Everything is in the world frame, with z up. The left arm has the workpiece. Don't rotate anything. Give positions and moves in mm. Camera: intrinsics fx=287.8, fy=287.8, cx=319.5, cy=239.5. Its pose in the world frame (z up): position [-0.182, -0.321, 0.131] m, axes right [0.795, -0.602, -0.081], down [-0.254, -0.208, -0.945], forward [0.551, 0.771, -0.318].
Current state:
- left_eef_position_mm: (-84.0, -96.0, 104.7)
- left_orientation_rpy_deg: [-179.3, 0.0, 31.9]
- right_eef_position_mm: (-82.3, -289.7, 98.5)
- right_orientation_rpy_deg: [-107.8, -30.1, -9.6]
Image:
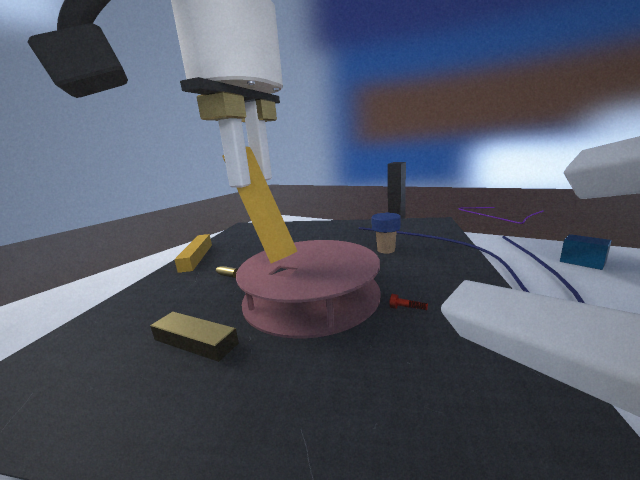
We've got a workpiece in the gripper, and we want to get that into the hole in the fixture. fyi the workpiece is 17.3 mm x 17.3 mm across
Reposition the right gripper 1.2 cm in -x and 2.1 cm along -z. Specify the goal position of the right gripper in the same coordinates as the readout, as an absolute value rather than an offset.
(-94.3, -289.7, 77.5)
